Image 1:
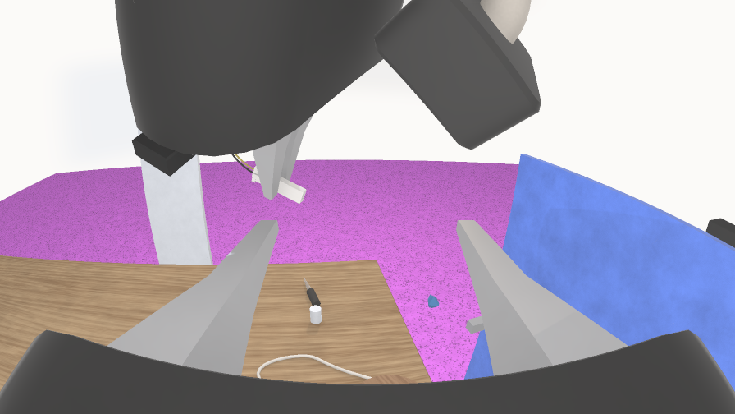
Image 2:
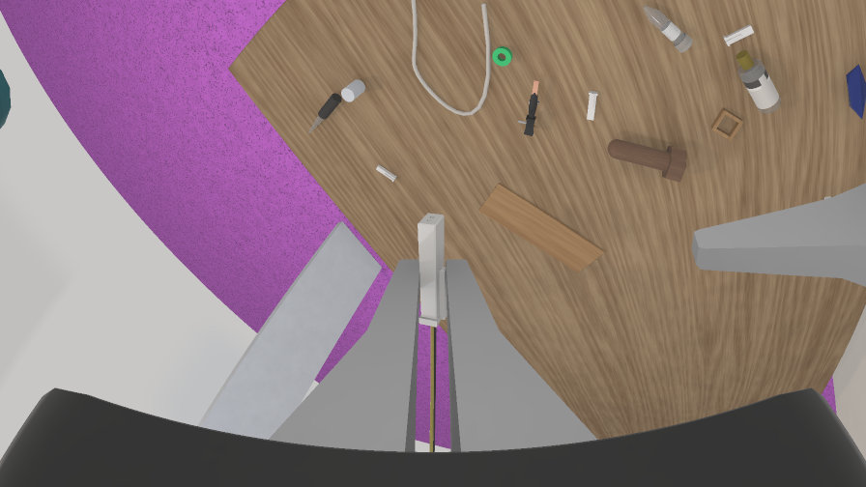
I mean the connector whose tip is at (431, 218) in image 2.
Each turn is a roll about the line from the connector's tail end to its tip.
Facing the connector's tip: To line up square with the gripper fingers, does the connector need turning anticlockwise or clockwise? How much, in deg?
19.0 degrees anticlockwise
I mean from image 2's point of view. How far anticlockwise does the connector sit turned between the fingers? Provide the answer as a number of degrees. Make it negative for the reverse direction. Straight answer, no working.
-19.0
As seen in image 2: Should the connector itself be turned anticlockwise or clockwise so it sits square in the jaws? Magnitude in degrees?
19.0 degrees anticlockwise
